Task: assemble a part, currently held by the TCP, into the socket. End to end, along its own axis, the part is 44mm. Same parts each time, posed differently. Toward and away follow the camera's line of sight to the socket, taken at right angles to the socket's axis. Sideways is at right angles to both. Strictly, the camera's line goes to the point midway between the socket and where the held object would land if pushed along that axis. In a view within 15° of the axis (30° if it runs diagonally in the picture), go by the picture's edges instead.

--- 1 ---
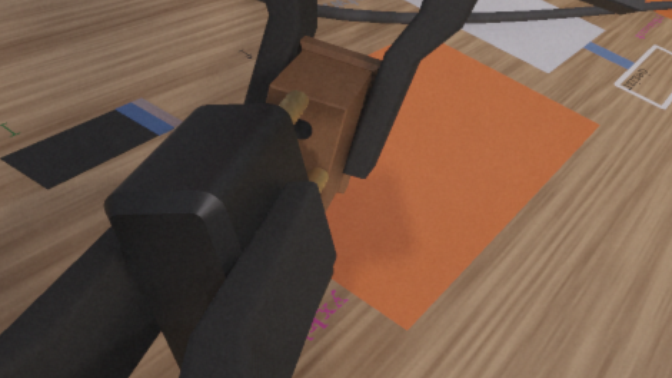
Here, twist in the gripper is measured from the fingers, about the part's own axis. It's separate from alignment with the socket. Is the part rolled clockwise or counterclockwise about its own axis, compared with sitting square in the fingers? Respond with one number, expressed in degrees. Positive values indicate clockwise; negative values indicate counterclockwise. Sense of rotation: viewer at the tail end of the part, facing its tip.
0

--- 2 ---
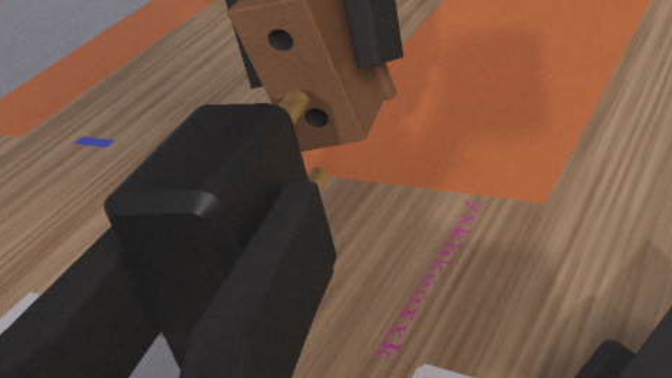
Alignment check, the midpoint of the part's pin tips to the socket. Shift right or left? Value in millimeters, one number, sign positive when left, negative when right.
7.9
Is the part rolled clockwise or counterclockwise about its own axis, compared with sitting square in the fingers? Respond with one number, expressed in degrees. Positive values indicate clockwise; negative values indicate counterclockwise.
0
